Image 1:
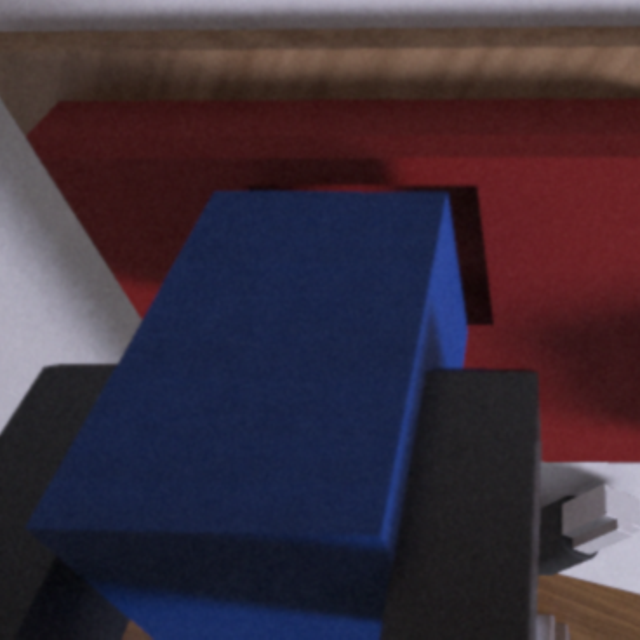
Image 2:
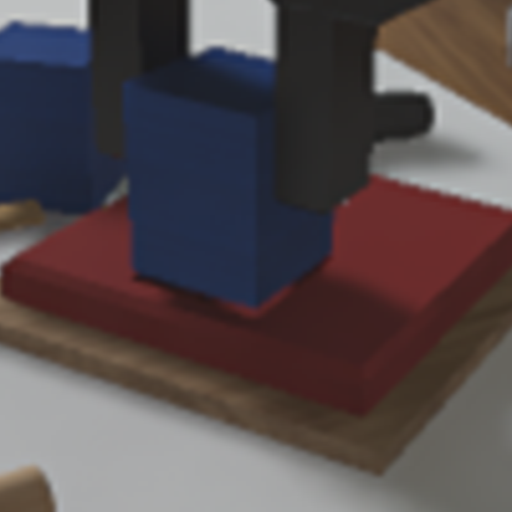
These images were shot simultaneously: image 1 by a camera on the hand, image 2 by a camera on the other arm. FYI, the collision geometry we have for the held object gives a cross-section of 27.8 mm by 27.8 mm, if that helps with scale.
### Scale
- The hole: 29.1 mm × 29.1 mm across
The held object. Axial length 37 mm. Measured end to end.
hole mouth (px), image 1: x=381, y=261
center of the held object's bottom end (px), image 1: x=352, y=267
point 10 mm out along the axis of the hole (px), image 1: x=364, y=323
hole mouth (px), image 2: x=233, y=268
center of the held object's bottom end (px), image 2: x=235, y=260
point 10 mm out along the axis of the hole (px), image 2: x=233, y=222
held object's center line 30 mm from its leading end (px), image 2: x=233, y=115
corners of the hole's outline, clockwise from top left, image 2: x=128, y=278, x=214, y=224, x=334, y=258, x=256, y=318
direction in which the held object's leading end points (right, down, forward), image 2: [-0.07, 0.88, 0.46]
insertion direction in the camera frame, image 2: [-0.07, 0.88, 0.46]
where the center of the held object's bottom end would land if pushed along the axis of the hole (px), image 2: x=235, y=277
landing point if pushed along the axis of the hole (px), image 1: x=359, y=245
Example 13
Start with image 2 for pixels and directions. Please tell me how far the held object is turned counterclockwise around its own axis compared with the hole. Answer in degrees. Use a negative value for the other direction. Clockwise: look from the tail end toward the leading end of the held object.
0
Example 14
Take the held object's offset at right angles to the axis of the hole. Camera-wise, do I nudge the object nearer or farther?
farther
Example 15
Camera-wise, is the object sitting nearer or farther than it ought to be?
nearer
